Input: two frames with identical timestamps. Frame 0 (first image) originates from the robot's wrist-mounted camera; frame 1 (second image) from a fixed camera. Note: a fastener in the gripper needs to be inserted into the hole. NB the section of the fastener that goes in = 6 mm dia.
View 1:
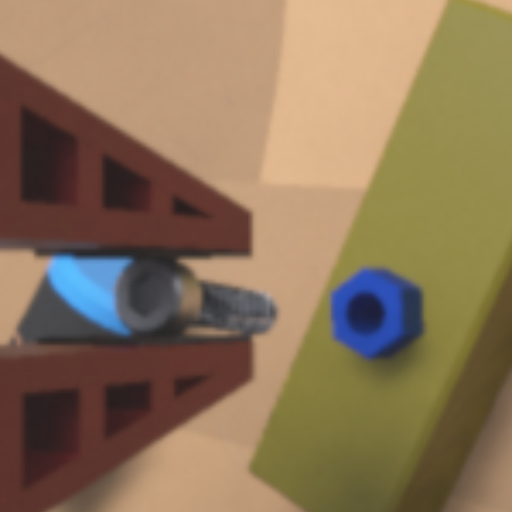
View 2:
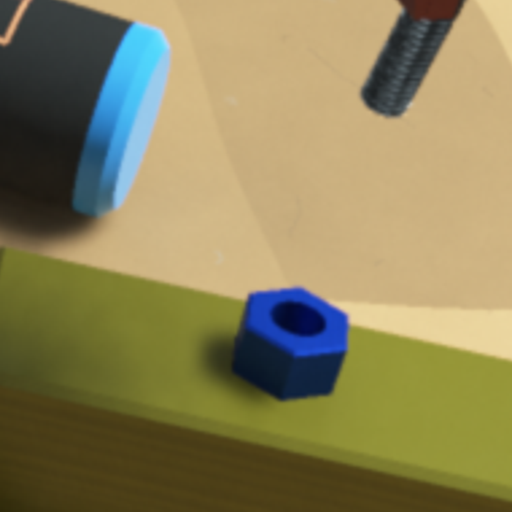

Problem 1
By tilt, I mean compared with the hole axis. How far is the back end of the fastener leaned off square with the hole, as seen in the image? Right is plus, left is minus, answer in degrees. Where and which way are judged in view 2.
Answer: 8°
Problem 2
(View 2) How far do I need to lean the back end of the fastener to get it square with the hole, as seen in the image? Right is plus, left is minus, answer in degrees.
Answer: -8°
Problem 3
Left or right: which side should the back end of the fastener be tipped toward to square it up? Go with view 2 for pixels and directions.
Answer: Left
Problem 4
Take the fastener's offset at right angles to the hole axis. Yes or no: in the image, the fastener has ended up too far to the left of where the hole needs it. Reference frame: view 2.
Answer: No
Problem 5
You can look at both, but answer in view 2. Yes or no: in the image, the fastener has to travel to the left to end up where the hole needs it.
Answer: Yes
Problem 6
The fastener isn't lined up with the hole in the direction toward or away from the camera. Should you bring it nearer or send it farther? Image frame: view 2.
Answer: Farther
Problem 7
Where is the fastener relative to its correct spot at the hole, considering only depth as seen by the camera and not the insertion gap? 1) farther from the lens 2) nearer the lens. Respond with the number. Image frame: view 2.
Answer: 2
